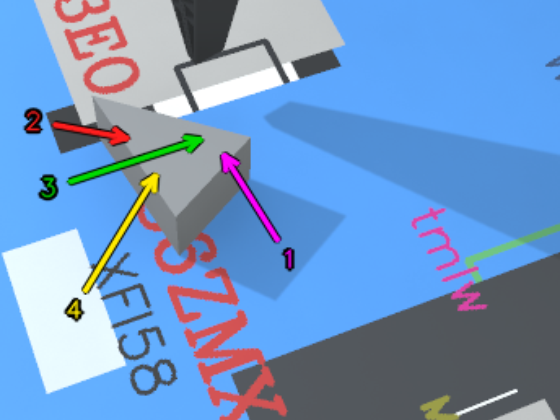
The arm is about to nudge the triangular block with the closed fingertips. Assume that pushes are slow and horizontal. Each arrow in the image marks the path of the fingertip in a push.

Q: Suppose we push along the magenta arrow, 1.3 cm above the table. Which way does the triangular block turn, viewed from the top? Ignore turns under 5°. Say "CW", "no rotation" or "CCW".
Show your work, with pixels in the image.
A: The push goes from [277, 239] to [224, 155].
In the image, it goes mostly up.
The center of mass is at [174, 169].
The push's line passes right of the center of mass.
Pushing up, right of the center of mass, turns it counterclockwise.
Answer: CCW
